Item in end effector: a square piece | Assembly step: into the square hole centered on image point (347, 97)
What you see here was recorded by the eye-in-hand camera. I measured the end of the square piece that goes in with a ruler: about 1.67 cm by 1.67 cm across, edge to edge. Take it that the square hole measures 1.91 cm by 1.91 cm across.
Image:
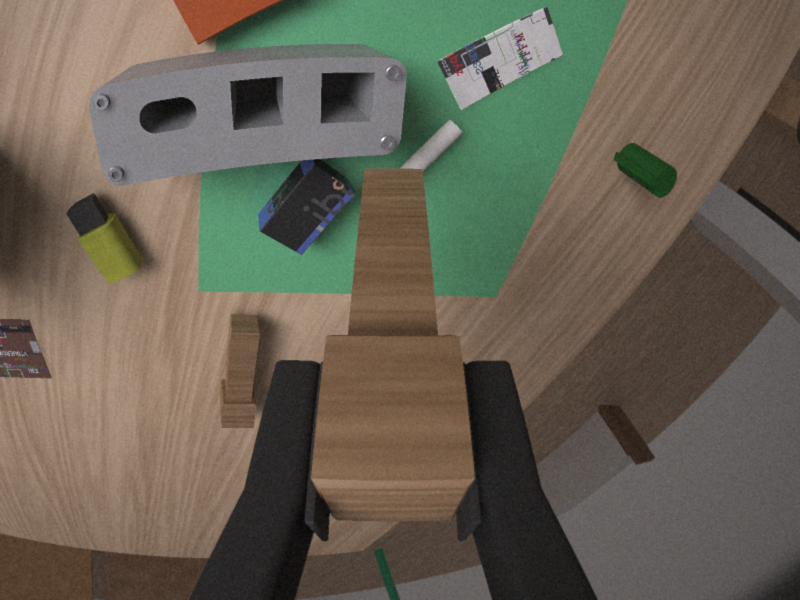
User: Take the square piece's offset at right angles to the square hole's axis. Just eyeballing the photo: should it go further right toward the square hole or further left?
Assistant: It should go further left.
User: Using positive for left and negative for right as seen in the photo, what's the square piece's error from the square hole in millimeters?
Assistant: -4.5 mm
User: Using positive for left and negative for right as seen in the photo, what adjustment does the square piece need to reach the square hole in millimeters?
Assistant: +4.5 mm
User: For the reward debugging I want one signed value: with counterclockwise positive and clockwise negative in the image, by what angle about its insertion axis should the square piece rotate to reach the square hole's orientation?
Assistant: -5°
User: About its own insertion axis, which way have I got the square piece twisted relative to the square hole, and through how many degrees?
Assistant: Counterclockwise, through 5 degrees.
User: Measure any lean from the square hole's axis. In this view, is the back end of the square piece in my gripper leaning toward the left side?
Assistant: Yes
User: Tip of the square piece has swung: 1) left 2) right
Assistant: 2
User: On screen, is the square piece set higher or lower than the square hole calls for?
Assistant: lower
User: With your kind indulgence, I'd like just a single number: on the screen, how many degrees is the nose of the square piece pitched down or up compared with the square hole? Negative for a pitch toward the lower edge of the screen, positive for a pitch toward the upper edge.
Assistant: +6°
